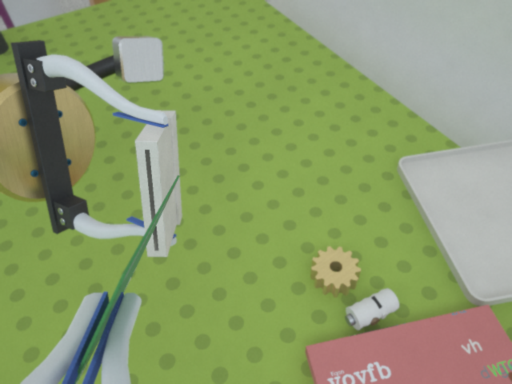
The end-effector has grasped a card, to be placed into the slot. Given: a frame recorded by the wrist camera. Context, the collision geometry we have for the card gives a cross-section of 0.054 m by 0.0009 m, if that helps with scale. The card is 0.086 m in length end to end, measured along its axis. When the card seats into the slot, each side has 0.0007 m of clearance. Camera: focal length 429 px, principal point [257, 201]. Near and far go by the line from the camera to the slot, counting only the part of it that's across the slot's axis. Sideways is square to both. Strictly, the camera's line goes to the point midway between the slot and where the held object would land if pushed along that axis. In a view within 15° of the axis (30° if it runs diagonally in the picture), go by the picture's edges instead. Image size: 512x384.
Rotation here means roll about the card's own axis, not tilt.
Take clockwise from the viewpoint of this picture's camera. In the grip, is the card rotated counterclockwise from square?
no
